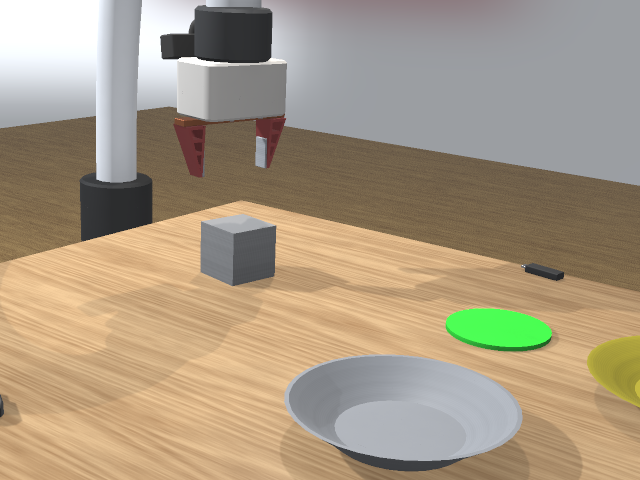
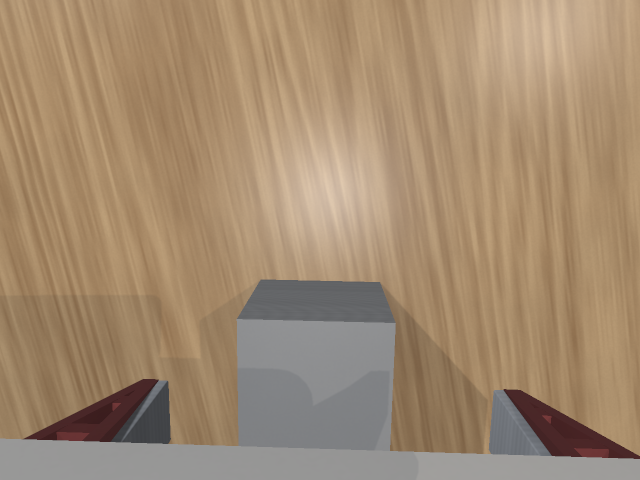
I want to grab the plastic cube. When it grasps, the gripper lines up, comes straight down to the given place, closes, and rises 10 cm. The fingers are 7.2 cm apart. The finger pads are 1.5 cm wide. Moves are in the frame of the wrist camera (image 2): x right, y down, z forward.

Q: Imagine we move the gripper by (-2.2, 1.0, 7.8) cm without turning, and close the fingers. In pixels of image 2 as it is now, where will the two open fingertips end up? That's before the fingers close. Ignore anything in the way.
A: (176, 364) and (360, 369)

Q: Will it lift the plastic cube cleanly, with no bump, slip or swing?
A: No
